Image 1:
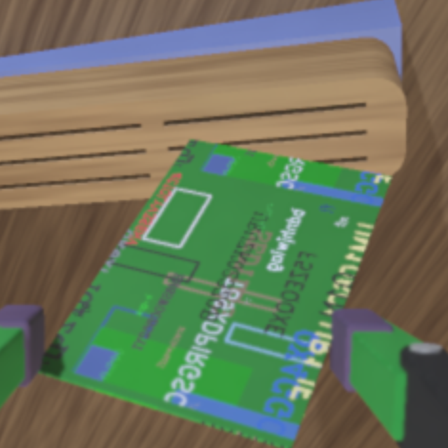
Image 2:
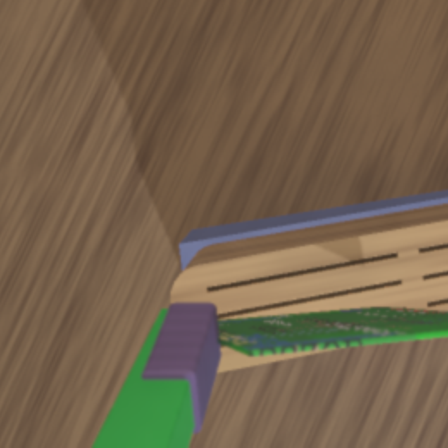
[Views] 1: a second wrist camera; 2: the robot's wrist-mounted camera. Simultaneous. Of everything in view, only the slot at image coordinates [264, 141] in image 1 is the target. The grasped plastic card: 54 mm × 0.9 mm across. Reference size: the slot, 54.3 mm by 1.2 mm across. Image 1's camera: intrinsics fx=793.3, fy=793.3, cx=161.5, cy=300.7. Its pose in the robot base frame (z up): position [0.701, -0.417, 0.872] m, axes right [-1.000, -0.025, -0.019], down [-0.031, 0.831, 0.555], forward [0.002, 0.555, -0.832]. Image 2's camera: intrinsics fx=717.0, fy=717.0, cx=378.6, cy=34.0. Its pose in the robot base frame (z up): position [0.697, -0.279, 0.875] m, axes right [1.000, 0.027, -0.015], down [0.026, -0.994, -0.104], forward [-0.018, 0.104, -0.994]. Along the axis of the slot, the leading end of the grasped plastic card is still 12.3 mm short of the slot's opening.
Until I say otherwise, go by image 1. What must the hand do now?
Tilt the grasped plastic card's back end 15 degrees to the right and 12 degrees toward the viewer, pivoting on its tip. Turn it 8 degrees anticlockwise, as seen from its back end. Shift the grasped plastic card 6 mm to the left and 1 mm away from the viewer. Then guide it straight in.
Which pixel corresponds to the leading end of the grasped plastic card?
[287, 157]
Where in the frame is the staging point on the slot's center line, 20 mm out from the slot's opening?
[261, 172]
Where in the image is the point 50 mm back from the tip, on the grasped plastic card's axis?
[219, 284]
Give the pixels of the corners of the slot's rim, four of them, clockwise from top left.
[171, 147], [362, 130], [362, 135], [171, 151]
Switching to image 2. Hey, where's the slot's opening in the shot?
[307, 299]
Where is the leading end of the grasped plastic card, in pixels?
[284, 316]
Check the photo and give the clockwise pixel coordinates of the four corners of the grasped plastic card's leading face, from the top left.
[185, 322], [374, 306], [374, 310], [185, 326]
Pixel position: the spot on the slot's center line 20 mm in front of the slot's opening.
[309, 318]
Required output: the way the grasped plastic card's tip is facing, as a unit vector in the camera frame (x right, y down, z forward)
[-0.36, 0.31, 0.88]
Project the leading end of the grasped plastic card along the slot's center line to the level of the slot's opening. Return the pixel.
[285, 304]
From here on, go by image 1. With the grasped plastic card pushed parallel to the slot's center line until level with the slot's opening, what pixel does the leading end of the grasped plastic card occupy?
[288, 138]
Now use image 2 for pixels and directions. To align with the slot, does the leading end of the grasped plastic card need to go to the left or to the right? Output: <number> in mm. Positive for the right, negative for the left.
6
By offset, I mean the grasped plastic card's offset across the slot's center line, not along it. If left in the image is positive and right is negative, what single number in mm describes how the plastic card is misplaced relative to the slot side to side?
+6 mm
